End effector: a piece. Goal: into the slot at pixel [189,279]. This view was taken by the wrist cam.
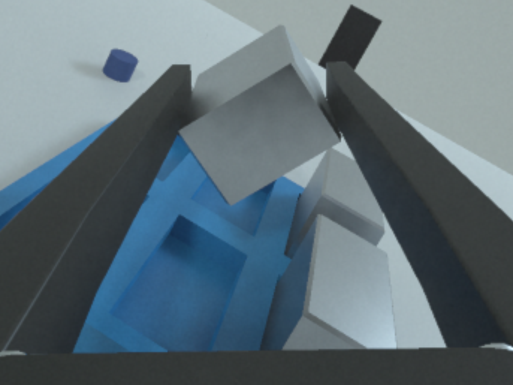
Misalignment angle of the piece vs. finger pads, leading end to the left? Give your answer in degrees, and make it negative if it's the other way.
59

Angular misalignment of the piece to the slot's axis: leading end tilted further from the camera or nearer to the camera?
nearer

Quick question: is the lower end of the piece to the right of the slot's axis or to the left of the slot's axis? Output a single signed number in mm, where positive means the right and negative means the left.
-15.0

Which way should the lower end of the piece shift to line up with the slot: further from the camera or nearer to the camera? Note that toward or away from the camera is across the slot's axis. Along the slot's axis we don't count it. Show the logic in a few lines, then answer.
Leading end at (209, 132), slot at (189, 279)
Gap along the axis ≈ 36.2 mm
Pushed straight in, it lands at (159, 228)
Its miss has a component of 30.1 px further from the camera
Scale that way ≈ 2.15 px/mm
Offset = 30.1 / 2.15 = 14.0 mm
Answer: nearer

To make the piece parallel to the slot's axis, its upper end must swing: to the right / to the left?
left

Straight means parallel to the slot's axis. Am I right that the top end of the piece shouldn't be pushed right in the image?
Yes

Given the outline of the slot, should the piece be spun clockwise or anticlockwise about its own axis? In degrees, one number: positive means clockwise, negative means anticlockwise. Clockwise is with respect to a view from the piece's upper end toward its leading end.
12
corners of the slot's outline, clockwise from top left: (179, 214), (247, 255), (202, 373), (108, 312)
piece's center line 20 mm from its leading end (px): (265, 99)
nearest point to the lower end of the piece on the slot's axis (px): (245, 176)
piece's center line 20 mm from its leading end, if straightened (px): (238, 76)
